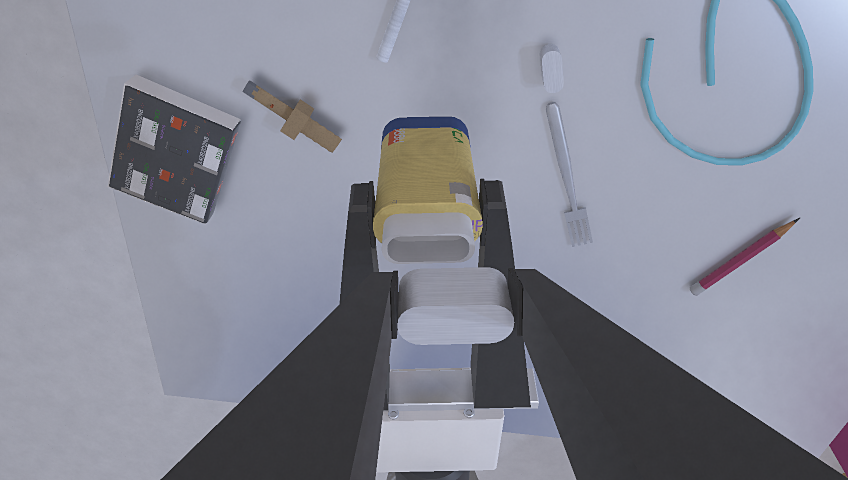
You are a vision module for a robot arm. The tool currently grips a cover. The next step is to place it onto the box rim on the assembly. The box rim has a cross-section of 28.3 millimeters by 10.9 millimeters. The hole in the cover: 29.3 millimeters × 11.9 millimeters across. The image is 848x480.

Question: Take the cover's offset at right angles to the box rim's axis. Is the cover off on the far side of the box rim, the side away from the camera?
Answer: Yes
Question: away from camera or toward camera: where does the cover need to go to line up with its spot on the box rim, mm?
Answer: toward camera, 6.5 mm
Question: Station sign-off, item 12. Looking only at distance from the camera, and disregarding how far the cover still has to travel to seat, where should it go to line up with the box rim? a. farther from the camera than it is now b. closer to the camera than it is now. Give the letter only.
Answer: b
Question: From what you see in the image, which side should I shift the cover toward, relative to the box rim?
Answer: The left
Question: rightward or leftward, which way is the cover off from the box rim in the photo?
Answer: rightward
